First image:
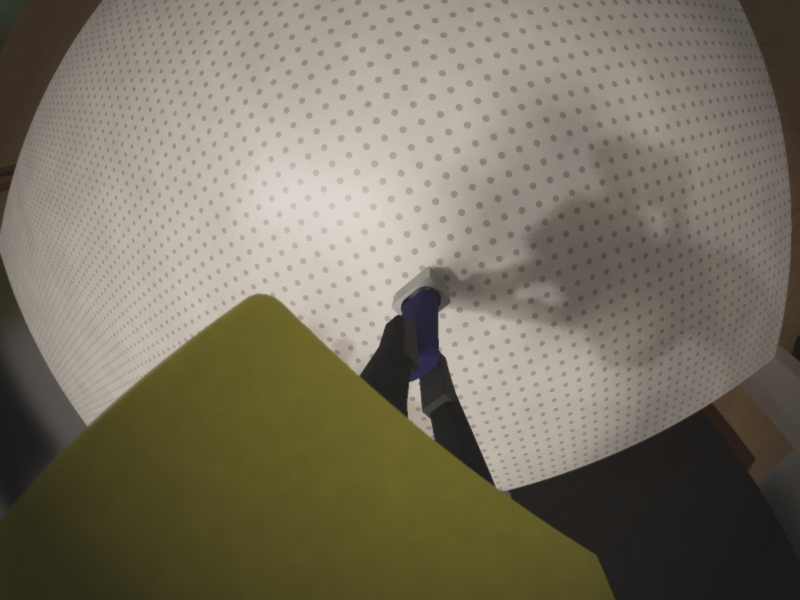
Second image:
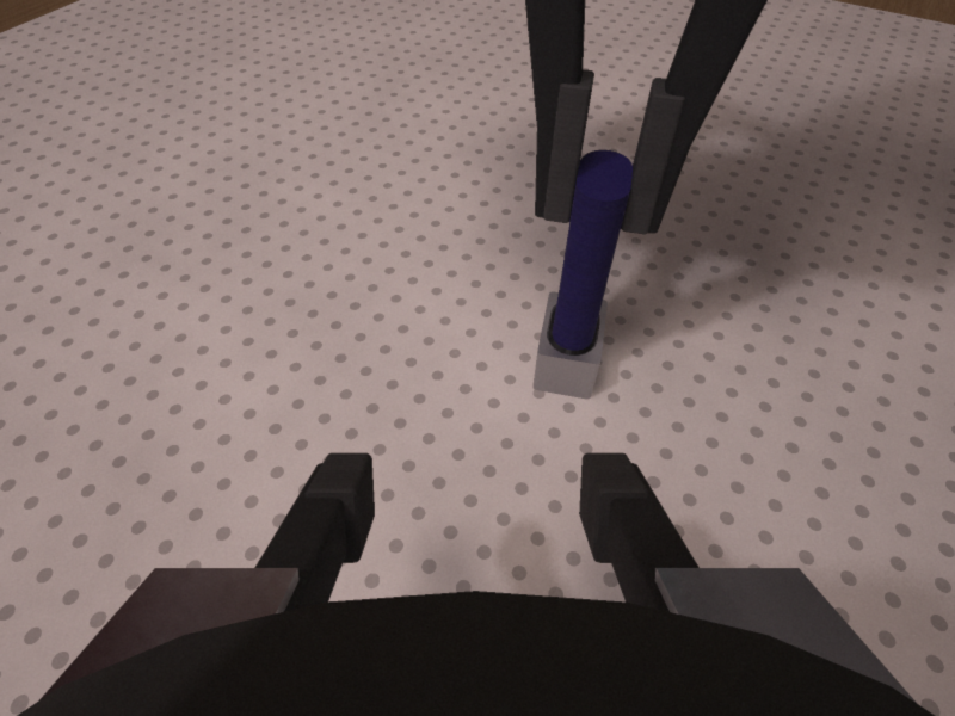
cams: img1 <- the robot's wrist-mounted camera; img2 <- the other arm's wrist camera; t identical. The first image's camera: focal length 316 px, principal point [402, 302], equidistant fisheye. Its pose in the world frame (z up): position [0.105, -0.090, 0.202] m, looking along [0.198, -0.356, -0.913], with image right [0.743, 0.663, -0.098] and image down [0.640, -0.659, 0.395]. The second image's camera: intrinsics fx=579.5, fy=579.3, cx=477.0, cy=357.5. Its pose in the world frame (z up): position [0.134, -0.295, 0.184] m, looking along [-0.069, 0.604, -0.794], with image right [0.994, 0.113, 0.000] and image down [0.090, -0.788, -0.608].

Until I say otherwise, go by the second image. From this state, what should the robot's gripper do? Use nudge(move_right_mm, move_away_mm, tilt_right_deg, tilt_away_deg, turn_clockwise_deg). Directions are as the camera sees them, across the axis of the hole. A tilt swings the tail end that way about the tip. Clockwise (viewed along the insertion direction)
nudge(-0.1, 0.3, 0, 0, 0)

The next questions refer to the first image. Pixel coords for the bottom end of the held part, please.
[420, 305]

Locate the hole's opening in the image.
[420, 304]

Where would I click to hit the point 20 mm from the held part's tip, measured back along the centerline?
[418, 319]

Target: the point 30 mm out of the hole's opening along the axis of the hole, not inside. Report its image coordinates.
[418, 326]

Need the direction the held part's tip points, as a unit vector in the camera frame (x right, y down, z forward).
[0.10, -0.39, 0.91]

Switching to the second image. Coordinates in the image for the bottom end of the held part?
[574, 324]

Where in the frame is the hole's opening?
[573, 326]

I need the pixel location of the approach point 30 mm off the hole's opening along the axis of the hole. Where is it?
[585, 266]

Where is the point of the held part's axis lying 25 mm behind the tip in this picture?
[584, 275]

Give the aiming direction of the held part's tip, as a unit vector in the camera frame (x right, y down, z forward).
[0.00, 0.61, 0.79]

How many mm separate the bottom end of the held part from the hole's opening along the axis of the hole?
1 mm

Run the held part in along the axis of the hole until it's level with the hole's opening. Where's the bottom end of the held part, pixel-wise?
[573, 326]

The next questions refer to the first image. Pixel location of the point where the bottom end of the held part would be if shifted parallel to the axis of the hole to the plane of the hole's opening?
[420, 304]
